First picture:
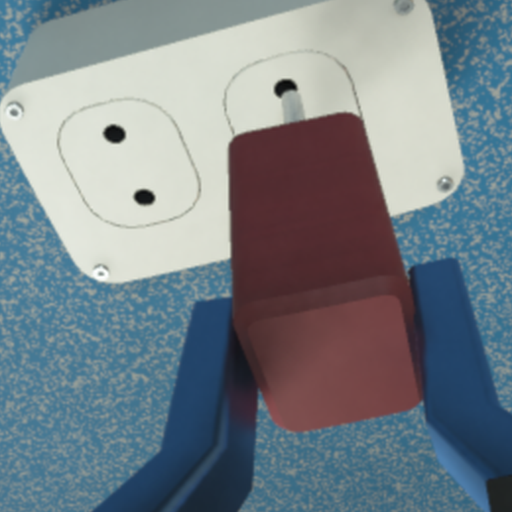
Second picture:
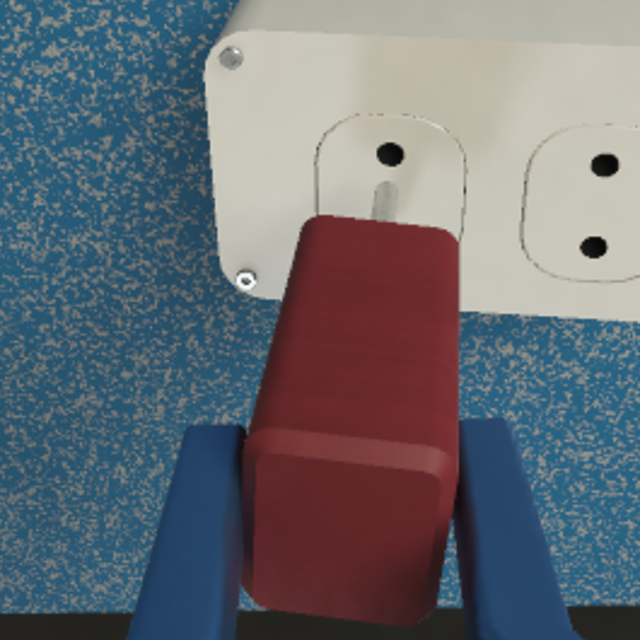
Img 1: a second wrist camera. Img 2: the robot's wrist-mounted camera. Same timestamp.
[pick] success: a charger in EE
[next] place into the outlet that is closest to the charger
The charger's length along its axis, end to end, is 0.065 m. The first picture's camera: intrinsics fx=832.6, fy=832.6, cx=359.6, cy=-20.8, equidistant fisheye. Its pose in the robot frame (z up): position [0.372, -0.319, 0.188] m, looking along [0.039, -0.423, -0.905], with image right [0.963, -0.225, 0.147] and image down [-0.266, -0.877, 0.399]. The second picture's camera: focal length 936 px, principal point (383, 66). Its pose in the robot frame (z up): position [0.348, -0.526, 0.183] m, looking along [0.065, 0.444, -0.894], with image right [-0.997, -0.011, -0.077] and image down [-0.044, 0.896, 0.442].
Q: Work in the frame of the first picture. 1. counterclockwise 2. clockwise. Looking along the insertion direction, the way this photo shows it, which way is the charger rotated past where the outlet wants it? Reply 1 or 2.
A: 2

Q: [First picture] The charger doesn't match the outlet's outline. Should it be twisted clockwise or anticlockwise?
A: anticlockwise

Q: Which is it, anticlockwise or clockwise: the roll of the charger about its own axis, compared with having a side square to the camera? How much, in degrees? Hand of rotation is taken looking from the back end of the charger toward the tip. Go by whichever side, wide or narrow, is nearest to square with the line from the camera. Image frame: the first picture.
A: anticlockwise, 4°

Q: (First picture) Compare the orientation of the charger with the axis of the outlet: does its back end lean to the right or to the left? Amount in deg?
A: 0°

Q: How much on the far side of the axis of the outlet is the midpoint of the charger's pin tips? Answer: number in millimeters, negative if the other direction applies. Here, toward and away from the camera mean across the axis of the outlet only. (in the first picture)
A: -2

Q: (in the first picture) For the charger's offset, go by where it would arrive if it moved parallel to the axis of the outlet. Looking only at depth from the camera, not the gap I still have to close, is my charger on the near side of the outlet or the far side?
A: It's on the near side.

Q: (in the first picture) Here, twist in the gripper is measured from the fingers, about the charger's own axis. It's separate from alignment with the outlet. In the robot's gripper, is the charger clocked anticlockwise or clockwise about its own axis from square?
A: clockwise
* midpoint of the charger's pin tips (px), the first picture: (300, 134)
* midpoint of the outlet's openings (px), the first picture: (297, 123)
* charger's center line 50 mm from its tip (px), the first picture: (326, 300)
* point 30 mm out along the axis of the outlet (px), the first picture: (309, 207)
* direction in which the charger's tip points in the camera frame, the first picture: [-0.15, -0.40, 0.91]
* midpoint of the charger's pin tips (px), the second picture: (383, 231)
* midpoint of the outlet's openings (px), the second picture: (389, 196)
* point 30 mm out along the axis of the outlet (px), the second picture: (376, 298)
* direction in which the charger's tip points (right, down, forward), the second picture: [0.08, -0.44, 0.89]
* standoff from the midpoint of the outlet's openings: 8 mm
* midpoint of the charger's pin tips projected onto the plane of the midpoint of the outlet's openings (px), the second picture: (386, 206)
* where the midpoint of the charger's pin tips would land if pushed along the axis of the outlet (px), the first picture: (297, 113)

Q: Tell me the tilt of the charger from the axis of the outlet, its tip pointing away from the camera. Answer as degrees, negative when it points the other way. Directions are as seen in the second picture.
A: 0
